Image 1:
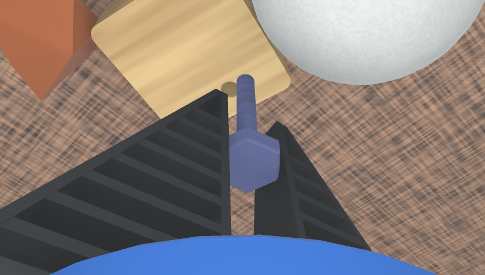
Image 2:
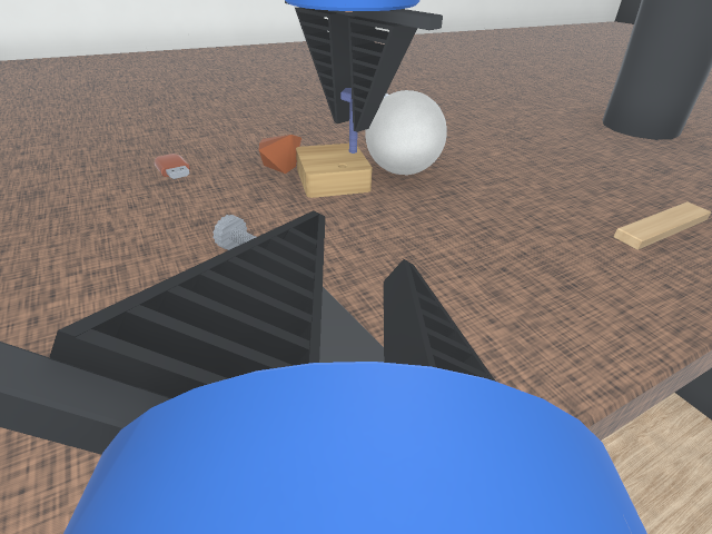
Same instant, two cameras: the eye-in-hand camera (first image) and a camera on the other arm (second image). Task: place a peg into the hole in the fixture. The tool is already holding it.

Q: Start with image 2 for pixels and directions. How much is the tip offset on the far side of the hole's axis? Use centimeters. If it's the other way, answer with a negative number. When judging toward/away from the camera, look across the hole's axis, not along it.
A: 0.61
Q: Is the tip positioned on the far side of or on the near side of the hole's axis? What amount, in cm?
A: Far side, 0.61 cm
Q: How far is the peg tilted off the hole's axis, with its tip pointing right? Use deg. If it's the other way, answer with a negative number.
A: 0
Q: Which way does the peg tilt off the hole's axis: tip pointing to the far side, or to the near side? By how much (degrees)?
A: 0°
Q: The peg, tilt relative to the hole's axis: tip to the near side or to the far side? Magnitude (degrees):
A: 0°
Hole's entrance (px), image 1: (230, 90)
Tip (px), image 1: (245, 82)
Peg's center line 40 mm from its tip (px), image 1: (247, 166)
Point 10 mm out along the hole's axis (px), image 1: (229, 106)
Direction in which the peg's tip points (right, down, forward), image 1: [-0.01, -0.60, 0.80]
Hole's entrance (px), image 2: (342, 166)
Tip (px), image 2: (353, 151)
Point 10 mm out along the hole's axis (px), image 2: (342, 152)
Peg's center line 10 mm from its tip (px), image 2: (353, 137)
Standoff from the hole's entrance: 0.80 cm
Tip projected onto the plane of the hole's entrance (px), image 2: (352, 162)
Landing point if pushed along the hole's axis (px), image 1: (245, 69)
